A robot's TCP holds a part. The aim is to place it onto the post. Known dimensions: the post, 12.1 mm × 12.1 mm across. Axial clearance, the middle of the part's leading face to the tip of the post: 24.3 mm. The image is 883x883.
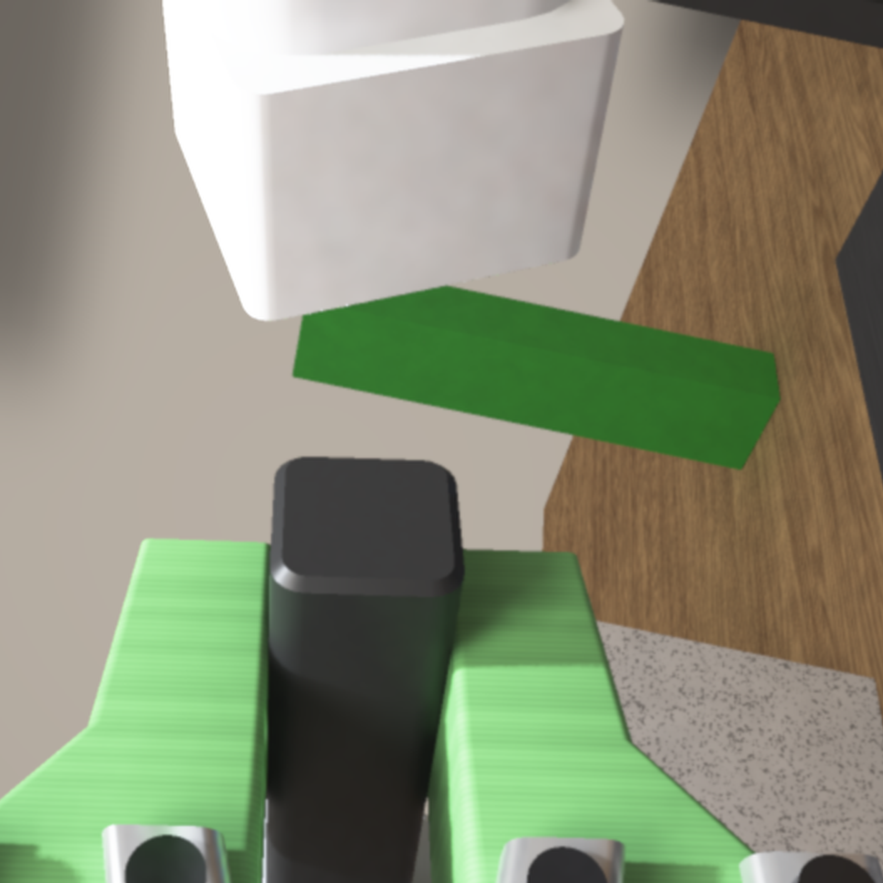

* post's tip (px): (367, 515)
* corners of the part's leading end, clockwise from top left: (171, 124), (464, 72), (587, 260), (251, 330)
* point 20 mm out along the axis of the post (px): (390, 250)
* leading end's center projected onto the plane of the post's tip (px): (344, 525)

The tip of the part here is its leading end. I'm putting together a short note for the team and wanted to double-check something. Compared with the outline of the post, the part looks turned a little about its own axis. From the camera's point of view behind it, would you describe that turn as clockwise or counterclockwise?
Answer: Counterclockwise

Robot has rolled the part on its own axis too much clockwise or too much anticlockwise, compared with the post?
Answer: anticlockwise

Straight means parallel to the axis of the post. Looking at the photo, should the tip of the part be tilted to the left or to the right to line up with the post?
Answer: To the left.

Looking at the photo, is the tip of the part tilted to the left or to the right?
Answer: To the right.

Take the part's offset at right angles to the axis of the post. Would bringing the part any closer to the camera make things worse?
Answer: Yes

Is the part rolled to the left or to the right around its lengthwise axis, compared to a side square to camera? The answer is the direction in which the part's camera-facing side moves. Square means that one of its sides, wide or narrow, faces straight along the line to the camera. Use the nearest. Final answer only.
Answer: right

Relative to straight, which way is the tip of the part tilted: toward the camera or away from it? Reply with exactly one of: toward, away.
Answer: away

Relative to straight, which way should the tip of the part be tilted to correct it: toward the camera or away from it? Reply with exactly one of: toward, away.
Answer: toward

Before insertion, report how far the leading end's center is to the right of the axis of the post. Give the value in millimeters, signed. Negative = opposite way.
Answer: -1.4
